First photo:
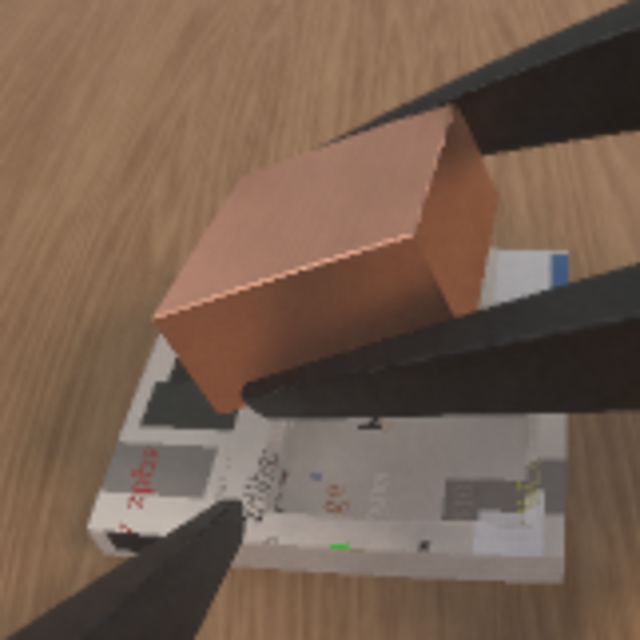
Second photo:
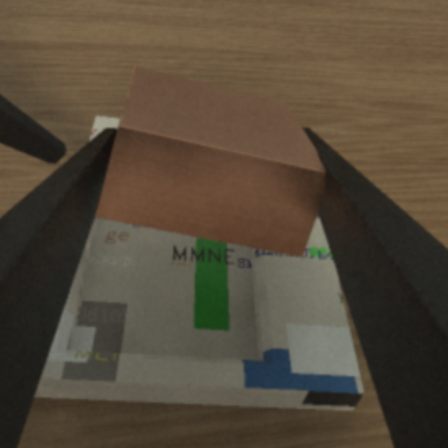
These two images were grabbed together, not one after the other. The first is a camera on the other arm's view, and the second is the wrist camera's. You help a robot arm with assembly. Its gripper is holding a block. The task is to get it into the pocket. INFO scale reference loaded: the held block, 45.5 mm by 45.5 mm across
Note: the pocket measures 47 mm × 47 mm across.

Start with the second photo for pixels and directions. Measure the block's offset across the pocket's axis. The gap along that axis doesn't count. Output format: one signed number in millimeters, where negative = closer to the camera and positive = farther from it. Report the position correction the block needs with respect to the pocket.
-5.2
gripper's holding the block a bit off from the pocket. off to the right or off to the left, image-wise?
to the right
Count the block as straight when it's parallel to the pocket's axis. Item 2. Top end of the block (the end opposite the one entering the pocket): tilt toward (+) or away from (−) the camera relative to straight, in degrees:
-21°
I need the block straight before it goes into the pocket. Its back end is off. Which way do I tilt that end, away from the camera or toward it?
Toward the camera.
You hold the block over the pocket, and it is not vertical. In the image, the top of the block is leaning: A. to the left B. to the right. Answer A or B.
B
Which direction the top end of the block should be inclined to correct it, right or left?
It should be inclined to the left.
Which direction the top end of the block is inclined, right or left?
It is inclined to the right.
